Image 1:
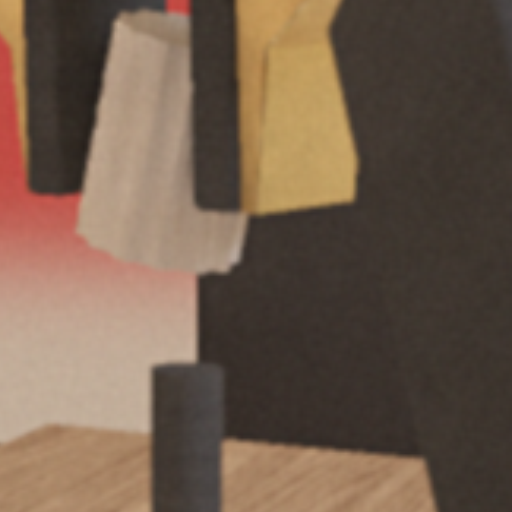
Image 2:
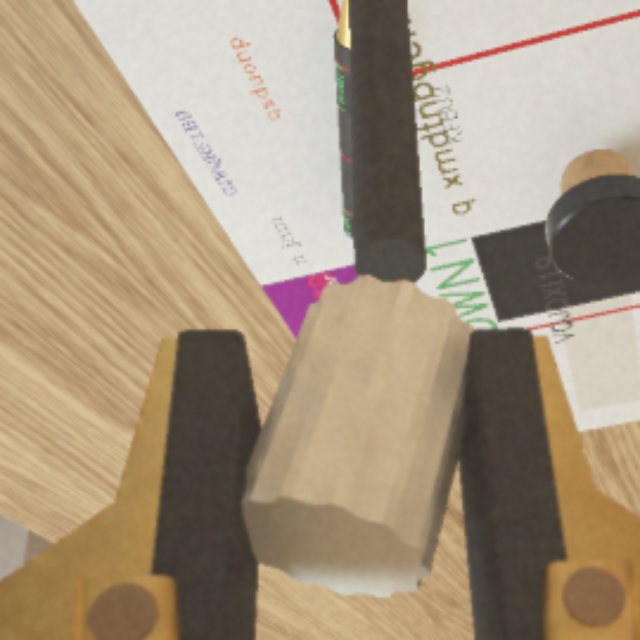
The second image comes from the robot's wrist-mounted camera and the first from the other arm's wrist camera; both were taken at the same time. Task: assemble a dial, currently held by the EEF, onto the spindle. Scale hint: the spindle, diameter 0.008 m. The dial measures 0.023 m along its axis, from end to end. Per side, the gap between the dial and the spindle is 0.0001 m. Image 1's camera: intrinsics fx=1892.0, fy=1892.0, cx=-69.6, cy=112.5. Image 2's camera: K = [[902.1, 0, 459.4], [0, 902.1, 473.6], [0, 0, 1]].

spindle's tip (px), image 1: (186, 368)
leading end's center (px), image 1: (156, 243)
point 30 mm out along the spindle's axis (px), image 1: (186, 94)
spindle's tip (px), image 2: (390, 265)
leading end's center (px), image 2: (395, 340)
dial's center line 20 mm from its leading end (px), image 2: (339, 516)
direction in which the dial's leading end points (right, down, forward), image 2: [0.20, -0.84, 0.51]
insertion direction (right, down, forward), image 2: [-0.07, -0.87, 0.49]
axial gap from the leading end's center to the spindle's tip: 14 mm
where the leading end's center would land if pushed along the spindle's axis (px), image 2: (389, 234)
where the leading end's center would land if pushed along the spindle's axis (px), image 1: (156, 373)
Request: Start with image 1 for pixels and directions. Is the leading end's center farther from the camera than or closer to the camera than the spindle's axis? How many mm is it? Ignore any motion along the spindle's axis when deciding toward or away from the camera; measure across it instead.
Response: closer, 3 mm
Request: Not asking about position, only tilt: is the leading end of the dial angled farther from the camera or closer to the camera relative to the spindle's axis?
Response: farther
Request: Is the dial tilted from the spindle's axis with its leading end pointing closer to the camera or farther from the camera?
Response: farther
